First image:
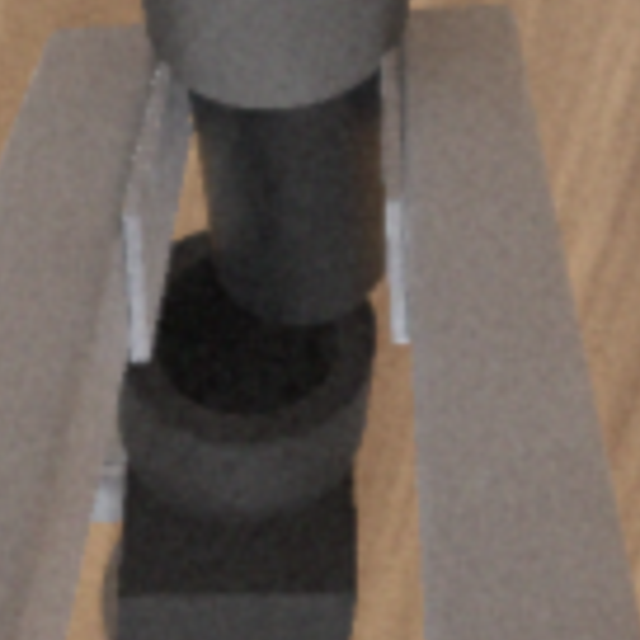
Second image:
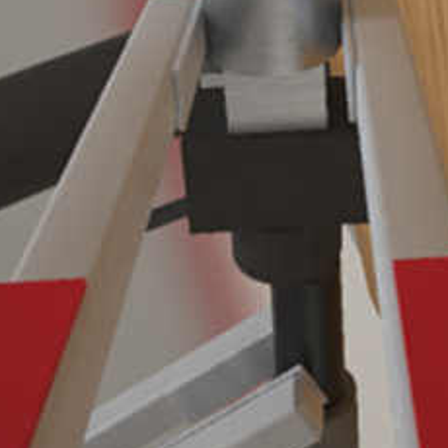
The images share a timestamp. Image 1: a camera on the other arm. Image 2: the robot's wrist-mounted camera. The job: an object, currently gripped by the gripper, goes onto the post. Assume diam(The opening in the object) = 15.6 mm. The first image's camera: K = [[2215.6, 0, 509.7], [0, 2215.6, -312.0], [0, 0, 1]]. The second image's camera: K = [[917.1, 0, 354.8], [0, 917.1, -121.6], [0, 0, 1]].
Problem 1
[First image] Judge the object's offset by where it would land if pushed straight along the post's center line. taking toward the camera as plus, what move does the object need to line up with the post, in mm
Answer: -2 mm
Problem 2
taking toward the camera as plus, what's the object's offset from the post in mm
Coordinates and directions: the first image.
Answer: +2 mm
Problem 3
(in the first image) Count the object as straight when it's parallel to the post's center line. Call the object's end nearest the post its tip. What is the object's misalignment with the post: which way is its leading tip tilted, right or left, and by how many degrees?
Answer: Right, 6 degrees
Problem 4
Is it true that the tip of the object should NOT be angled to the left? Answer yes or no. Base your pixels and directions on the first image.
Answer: no
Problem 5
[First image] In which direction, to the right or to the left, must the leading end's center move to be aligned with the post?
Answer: Right
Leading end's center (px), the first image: (248, 328)
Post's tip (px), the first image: (303, 245)
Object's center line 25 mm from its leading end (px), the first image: (237, 486)
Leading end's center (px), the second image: (287, 246)
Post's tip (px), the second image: (305, 261)
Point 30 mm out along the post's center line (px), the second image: (298, 121)
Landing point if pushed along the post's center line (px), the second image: (289, 277)
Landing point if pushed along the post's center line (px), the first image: (241, 281)
